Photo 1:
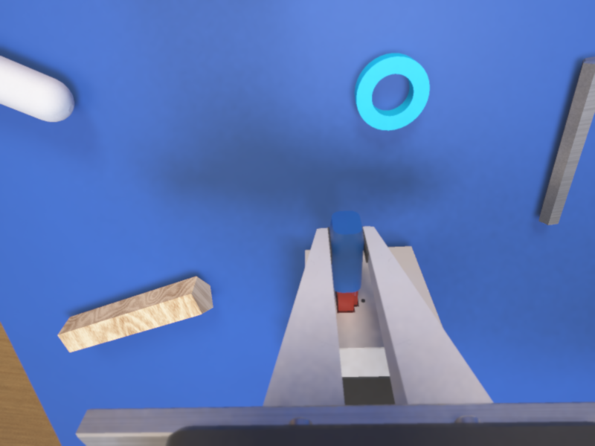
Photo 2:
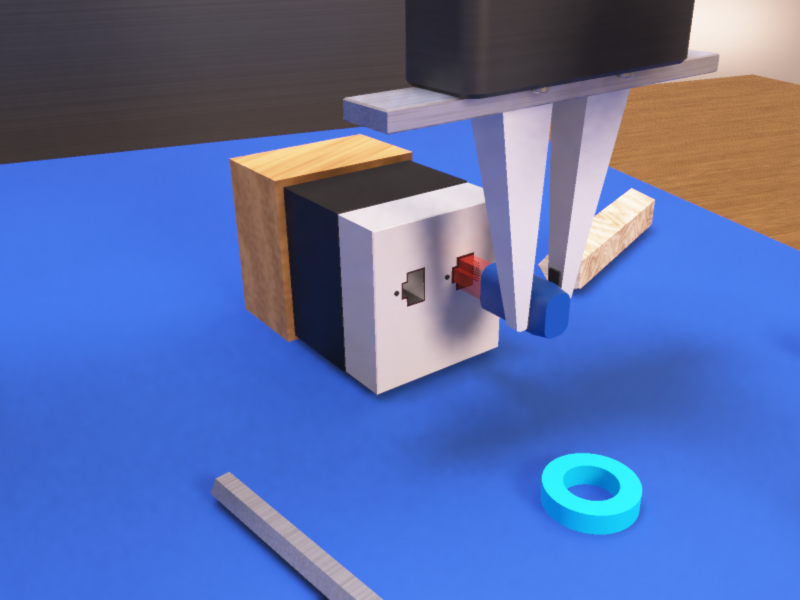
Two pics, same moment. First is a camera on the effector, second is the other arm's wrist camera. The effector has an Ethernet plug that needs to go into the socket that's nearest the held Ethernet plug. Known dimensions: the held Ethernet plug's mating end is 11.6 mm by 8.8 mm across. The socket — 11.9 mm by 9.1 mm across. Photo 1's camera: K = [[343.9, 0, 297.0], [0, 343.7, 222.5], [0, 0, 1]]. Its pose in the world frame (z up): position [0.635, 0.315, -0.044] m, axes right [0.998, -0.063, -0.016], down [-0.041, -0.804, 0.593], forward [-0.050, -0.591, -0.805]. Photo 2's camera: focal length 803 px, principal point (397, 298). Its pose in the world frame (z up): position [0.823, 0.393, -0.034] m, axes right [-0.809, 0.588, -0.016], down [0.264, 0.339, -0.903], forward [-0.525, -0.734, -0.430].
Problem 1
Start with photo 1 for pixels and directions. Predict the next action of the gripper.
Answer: It's lined up and straight, so push it straight in.
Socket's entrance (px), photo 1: (344, 301)
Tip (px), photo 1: (344, 301)
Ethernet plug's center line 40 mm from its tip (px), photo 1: (346, 233)
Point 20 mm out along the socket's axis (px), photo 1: (345, 270)
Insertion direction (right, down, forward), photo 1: [0.06, 0.80, 0.59]
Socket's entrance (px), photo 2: (464, 271)
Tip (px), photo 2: (465, 271)
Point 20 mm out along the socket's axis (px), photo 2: (502, 289)
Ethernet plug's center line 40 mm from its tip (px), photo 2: (544, 309)
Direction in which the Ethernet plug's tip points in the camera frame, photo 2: [-0.59, -0.34, 0.73]
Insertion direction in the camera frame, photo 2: [-0.59, -0.34, 0.73]
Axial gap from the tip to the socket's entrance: 0.2 mm
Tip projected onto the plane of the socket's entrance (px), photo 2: (464, 271)
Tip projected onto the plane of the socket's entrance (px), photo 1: (344, 301)
